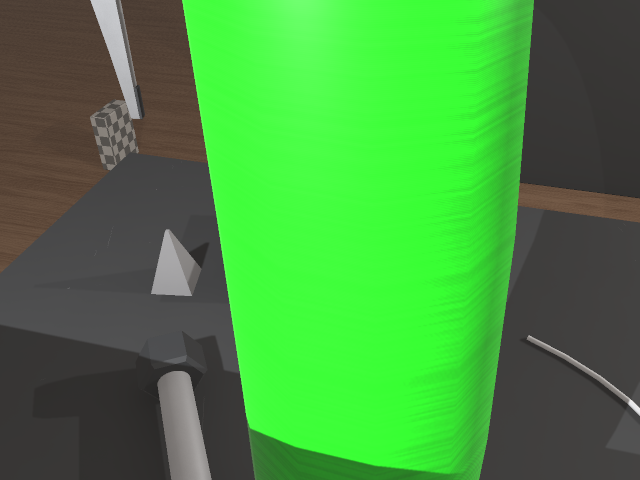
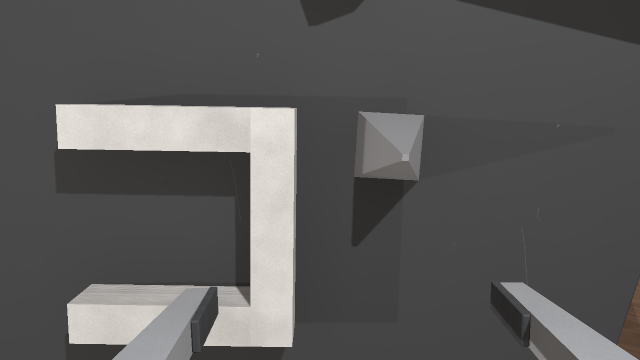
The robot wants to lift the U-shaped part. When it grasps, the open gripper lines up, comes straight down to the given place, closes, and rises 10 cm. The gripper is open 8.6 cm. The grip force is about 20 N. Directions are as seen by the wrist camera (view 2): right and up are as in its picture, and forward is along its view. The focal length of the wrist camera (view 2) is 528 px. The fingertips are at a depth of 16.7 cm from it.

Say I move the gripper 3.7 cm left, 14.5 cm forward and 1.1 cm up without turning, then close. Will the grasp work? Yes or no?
Yes
